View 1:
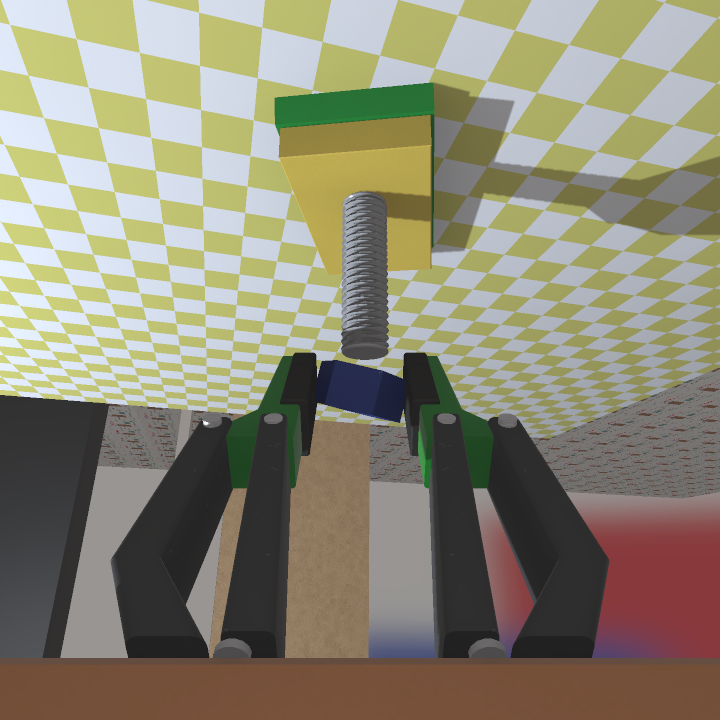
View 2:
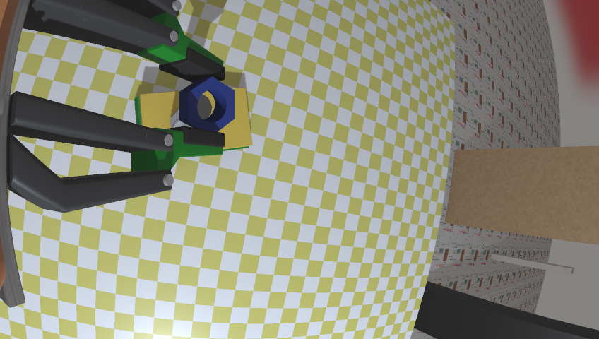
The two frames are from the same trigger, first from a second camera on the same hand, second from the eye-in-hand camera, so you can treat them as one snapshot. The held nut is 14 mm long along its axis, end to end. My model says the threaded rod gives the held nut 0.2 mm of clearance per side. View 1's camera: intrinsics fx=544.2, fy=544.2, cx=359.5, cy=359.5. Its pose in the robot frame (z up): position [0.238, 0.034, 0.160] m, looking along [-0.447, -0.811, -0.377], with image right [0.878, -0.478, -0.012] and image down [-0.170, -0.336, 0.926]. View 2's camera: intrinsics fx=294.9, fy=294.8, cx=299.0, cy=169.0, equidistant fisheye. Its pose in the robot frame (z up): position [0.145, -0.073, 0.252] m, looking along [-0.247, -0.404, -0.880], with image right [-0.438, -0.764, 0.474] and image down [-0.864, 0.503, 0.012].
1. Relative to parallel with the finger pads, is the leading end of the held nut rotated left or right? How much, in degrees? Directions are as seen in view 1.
Right, 14°
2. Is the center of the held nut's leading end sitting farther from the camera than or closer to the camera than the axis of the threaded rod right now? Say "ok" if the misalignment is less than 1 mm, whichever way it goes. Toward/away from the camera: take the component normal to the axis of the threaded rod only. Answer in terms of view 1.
ok
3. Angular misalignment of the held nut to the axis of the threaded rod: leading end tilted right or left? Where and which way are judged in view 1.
Right
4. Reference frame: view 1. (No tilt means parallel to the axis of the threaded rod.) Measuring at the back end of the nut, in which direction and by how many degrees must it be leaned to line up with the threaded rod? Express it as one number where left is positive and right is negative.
-14°
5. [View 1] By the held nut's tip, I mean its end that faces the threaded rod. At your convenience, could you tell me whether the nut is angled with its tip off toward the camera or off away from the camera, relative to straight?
Toward
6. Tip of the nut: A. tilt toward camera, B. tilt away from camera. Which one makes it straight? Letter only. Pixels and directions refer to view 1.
B
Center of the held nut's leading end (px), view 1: [365, 370]
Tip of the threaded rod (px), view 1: [365, 353]
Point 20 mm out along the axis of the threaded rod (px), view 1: [365, 414]
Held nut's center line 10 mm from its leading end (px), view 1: [357, 400]
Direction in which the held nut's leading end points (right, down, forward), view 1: [0.24, -0.96, 0.12]
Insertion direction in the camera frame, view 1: [0.00, -0.96, 0.29]
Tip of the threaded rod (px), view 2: [198, 106]
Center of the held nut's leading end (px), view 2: [201, 104]
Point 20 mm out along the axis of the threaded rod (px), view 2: [209, 99]
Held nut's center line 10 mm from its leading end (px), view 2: [209, 105]
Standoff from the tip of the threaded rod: 5.9 mm
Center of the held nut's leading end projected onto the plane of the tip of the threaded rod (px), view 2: [198, 106]
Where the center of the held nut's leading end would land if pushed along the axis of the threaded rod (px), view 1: [365, 353]
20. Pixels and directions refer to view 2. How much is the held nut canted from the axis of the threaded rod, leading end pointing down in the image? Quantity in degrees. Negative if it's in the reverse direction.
-14
